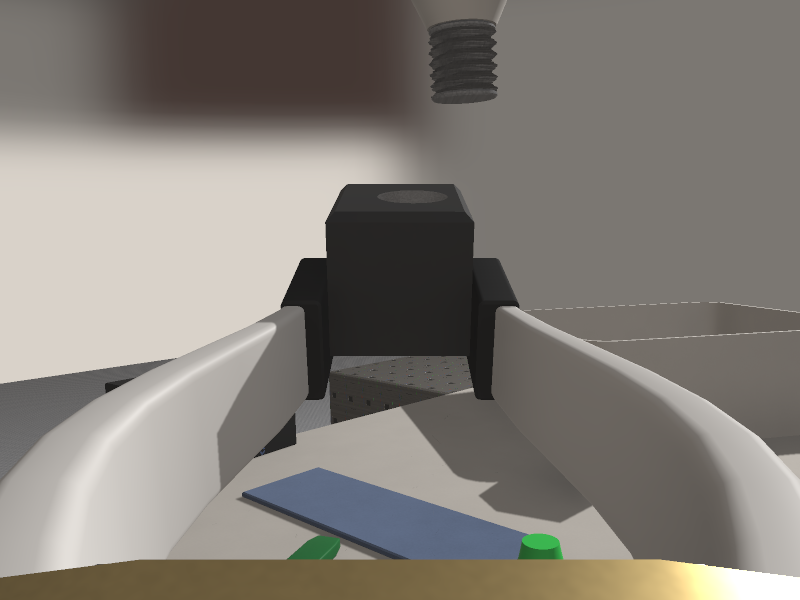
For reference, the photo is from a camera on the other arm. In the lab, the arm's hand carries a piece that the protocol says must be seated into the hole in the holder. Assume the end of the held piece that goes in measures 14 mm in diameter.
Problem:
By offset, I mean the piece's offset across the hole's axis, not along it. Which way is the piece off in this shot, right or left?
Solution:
It's off to the right.
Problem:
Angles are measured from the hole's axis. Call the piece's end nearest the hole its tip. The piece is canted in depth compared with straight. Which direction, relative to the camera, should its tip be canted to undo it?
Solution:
Away from the camera
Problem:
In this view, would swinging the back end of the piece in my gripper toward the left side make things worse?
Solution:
Yes
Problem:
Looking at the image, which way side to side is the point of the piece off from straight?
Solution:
Right
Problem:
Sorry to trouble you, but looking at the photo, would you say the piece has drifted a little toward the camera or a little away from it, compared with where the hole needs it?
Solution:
away
